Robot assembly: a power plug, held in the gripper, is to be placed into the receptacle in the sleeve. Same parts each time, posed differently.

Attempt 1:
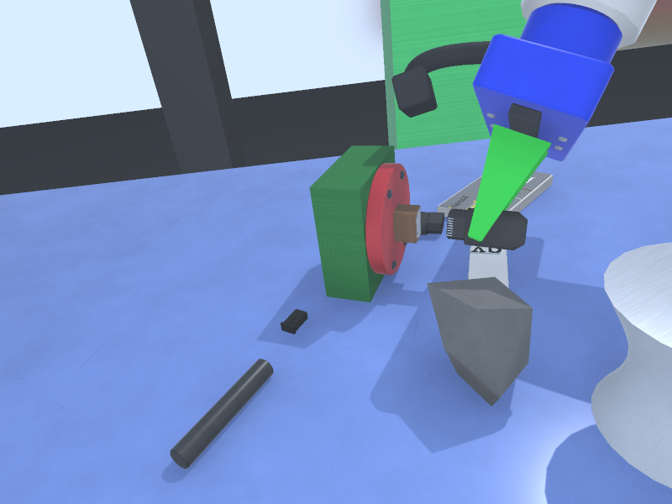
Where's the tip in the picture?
(448, 224)
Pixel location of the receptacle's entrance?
(418, 224)
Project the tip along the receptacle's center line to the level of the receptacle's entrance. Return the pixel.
(420, 222)

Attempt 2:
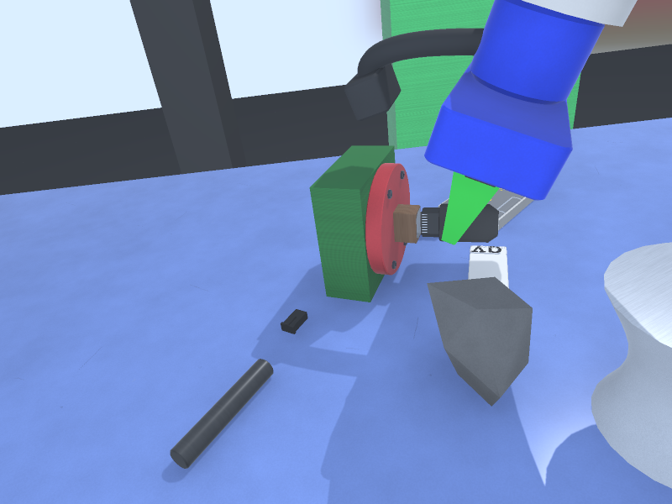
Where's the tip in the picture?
(422, 222)
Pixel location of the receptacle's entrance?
(418, 224)
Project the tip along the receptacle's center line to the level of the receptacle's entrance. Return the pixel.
(419, 222)

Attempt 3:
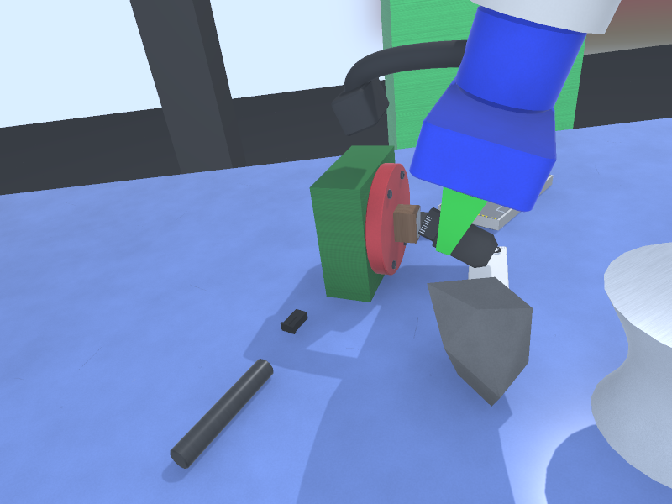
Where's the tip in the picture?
(424, 221)
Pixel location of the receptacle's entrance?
(418, 224)
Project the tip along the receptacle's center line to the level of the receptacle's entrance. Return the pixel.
(418, 221)

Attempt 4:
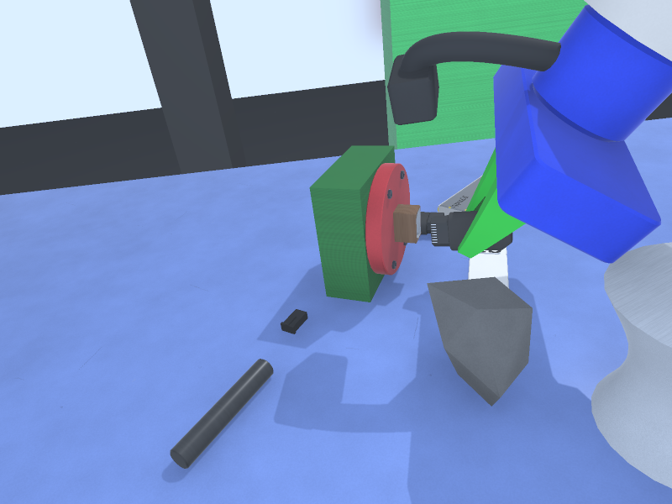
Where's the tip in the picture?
(433, 231)
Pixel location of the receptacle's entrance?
(418, 224)
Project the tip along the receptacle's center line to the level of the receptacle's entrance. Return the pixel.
(416, 230)

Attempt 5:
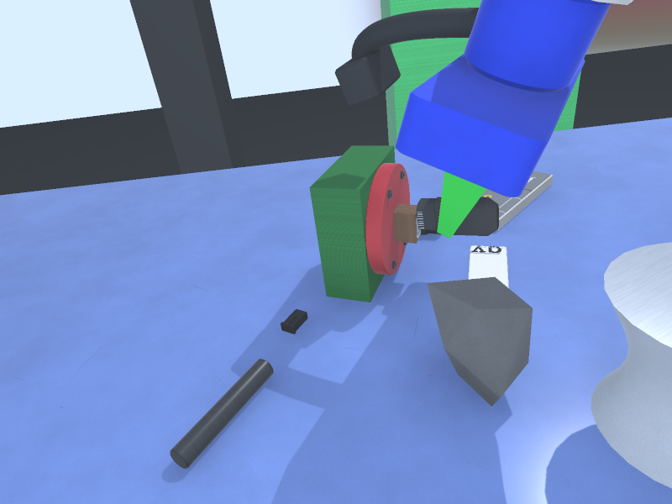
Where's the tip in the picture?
(419, 215)
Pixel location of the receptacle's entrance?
(418, 224)
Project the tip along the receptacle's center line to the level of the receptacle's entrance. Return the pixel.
(416, 215)

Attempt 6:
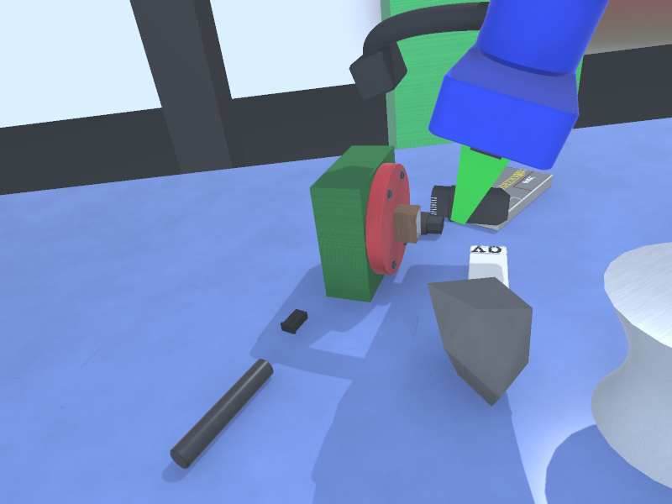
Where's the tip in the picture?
(432, 202)
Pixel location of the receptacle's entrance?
(418, 224)
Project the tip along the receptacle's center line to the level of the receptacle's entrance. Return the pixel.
(421, 201)
